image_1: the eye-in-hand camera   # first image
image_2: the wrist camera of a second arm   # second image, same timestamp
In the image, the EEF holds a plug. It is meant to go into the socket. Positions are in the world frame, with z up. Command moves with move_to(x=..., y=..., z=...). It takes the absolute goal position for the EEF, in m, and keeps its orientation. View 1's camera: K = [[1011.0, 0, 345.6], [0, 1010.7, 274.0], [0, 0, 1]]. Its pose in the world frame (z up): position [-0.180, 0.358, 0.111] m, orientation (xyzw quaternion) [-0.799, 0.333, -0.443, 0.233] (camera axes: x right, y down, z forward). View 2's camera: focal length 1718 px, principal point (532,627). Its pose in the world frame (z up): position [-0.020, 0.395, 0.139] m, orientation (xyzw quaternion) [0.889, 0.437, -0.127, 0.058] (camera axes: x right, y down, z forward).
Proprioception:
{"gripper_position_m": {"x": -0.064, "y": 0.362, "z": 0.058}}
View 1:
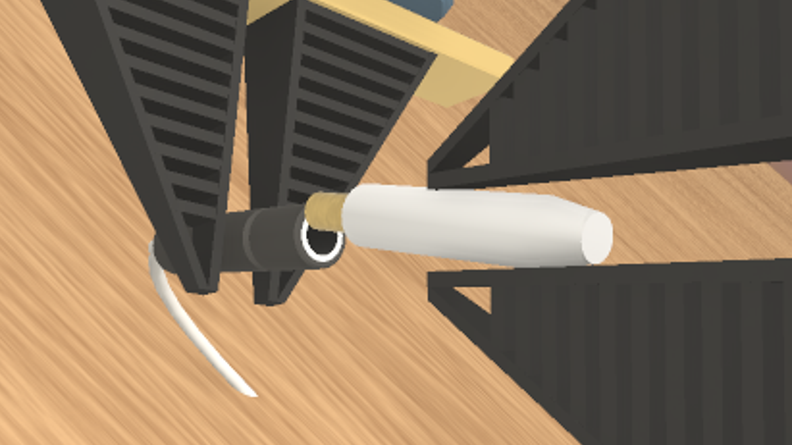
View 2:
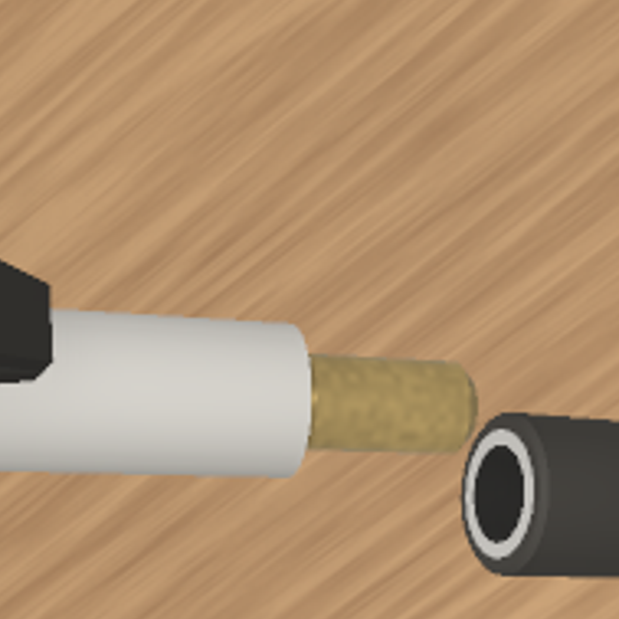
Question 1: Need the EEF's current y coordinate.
0.362 m

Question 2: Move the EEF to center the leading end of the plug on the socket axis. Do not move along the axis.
move_to(x=-0.061, y=0.358, z=0.056)
